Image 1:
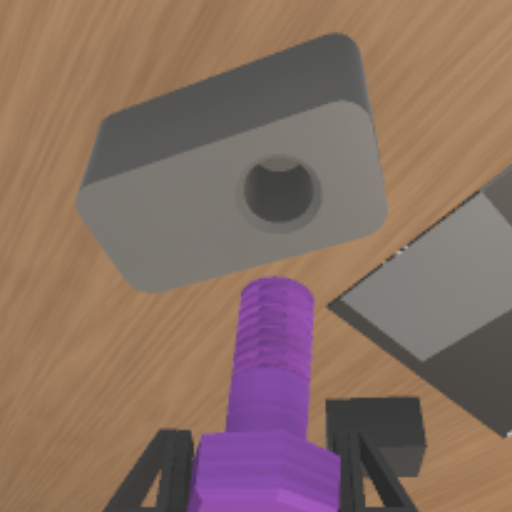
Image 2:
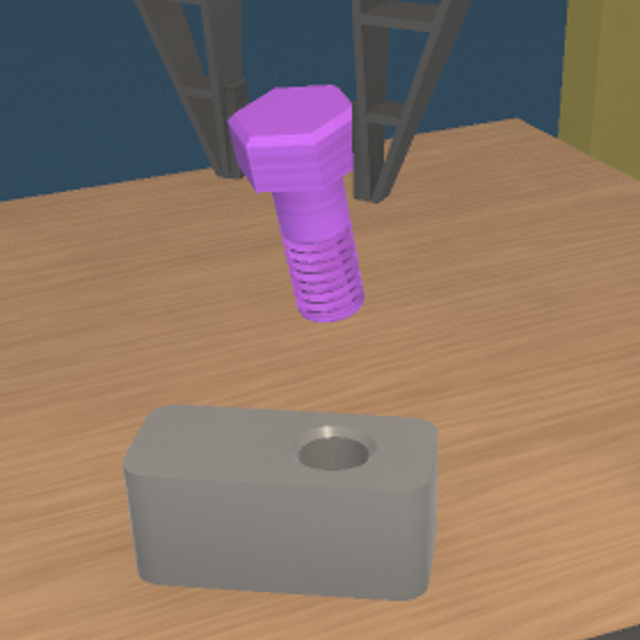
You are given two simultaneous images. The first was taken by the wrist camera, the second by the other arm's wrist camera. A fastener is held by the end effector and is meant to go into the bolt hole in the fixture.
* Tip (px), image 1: (277, 299)
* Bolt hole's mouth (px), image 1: (278, 196)
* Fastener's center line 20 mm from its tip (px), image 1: (270, 383)
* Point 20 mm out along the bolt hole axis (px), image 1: (278, 249)
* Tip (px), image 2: (331, 304)
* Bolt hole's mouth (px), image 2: (333, 447)
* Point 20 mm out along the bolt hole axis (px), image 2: (331, 375)
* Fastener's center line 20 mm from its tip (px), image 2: (316, 227)
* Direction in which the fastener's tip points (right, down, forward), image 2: [0.13, 0.71, 0.69]
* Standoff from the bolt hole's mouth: 3.75 cm
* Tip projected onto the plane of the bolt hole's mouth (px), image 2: (335, 445)
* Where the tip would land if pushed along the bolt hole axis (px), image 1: (278, 191)

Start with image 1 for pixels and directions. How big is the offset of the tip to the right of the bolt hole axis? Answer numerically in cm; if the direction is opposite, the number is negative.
-0.01

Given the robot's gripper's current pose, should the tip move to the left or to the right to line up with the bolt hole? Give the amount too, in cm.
Right, 0.01 cm

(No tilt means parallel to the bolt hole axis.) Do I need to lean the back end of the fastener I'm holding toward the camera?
Yes.

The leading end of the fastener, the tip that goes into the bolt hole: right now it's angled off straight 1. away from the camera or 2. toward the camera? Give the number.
2

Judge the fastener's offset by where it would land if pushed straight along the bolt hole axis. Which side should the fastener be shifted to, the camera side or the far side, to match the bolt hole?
The far side, 1.3 mm.

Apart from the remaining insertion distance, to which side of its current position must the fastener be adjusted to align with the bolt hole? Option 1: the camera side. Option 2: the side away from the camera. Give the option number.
2

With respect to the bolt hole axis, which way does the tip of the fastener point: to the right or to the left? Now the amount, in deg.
Right, 4 degrees

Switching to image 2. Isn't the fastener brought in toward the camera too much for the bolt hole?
No

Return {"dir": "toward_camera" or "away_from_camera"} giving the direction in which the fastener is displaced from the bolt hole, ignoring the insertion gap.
{"dir": "away_from_camera"}
